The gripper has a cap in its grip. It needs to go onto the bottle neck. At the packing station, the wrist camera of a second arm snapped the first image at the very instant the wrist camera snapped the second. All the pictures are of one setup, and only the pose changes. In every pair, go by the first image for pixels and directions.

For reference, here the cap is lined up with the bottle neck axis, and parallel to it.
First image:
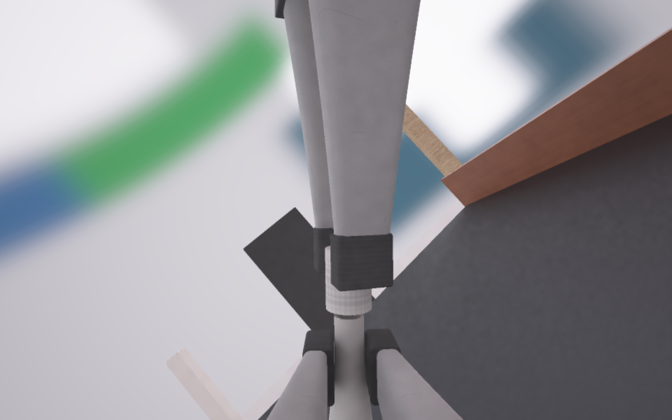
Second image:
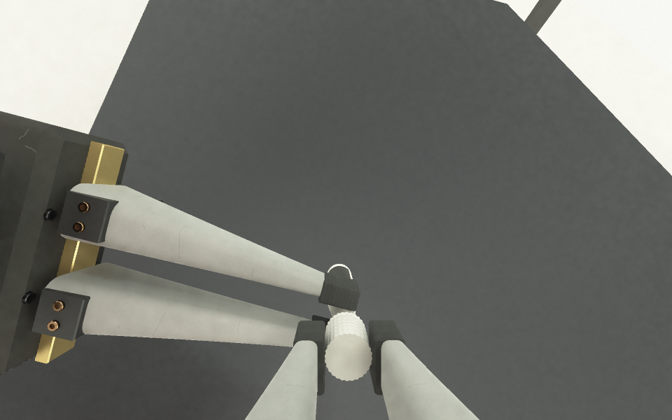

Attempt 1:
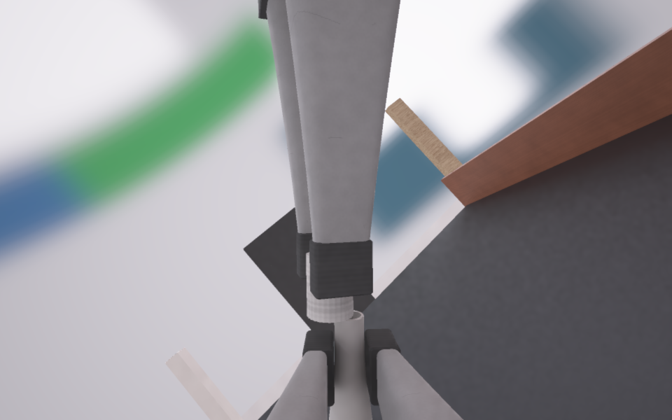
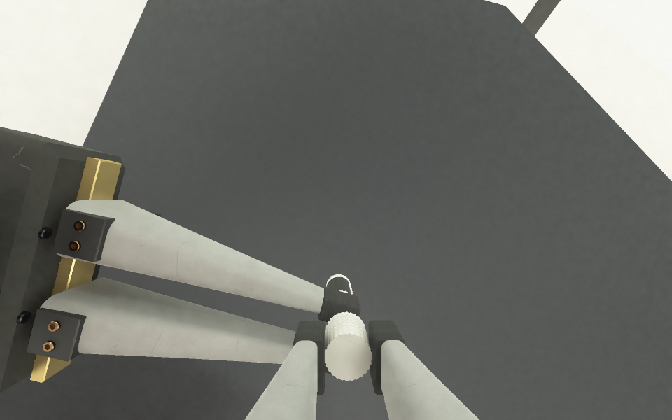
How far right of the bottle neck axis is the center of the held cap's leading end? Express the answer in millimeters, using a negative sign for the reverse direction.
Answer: -6.8
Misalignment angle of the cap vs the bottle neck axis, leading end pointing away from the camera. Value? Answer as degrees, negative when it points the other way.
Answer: 0
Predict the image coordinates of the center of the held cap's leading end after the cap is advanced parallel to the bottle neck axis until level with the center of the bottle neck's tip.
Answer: (330, 316)

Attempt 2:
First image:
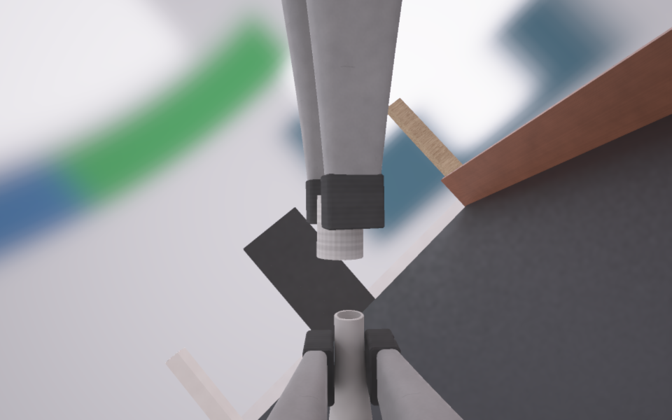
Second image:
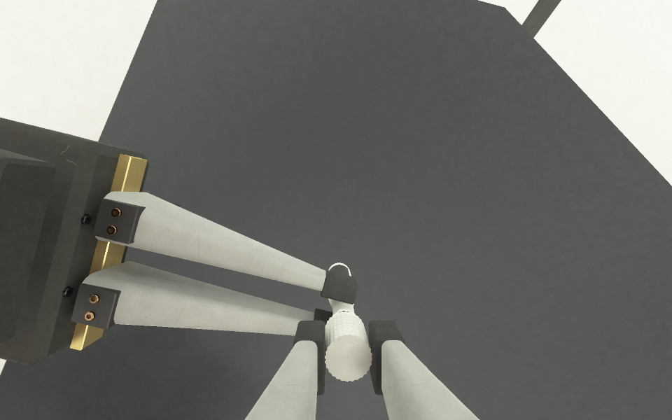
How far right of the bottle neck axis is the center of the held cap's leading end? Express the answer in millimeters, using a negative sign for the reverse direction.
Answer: -2.9
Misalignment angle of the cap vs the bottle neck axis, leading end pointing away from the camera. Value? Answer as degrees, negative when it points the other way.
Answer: -2
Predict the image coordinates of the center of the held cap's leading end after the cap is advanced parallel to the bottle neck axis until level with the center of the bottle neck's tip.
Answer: (340, 316)

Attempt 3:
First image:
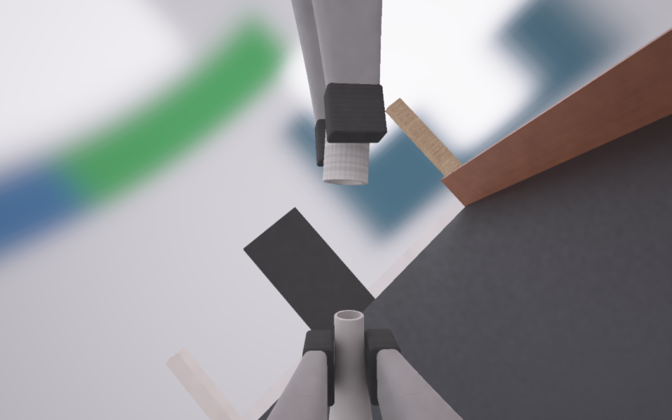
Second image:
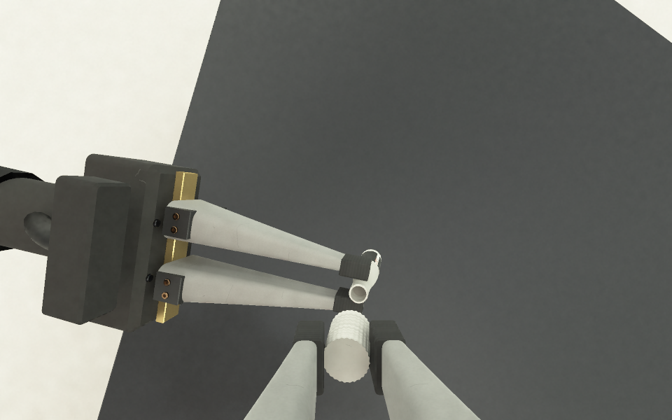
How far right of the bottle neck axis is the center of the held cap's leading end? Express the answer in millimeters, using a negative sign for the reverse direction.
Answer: -0.7
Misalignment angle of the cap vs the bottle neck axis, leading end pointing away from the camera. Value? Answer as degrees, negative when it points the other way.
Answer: -4
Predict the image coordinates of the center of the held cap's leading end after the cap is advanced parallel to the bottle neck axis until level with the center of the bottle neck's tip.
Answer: (347, 312)
